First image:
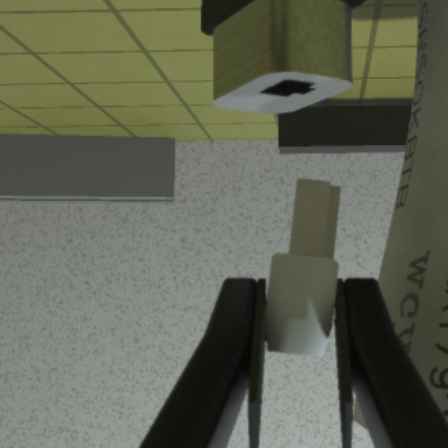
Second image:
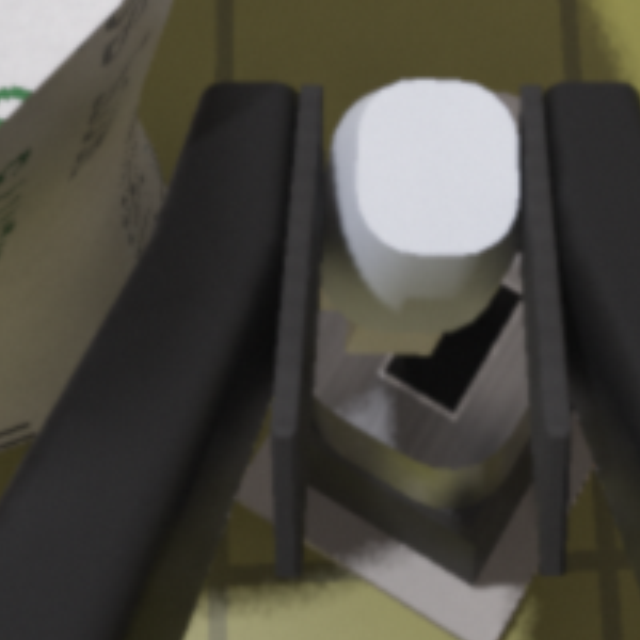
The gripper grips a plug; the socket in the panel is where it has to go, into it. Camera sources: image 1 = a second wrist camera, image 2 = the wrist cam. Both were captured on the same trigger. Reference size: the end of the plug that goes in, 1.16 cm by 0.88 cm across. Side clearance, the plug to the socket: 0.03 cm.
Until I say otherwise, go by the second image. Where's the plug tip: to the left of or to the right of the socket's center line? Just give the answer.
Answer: Left
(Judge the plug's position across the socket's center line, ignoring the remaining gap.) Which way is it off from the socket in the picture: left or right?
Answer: Left
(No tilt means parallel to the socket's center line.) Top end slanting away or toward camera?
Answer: toward
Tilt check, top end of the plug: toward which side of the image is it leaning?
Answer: Right
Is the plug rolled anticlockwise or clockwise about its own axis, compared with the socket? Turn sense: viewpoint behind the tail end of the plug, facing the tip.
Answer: Anticlockwise
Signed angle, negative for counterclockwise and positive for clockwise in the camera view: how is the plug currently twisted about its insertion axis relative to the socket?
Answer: -31.1°
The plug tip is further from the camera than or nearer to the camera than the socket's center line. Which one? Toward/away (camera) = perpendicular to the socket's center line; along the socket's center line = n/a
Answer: Nearer
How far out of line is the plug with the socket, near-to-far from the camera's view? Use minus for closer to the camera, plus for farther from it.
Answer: -1.4 mm
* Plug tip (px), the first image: (313, 185)
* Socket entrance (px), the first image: (286, 88)
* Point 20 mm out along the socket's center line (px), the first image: (287, 183)
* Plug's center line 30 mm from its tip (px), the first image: (296, 335)
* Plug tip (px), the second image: (388, 280)
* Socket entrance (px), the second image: (454, 333)
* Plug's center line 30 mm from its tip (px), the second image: (431, 180)
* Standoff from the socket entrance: 20.7 mm
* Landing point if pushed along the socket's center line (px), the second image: (394, 351)
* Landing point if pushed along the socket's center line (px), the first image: (312, 85)
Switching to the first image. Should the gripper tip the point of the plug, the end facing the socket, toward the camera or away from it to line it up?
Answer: Toward the camera
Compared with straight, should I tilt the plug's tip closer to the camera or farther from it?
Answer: Closer to the camera.
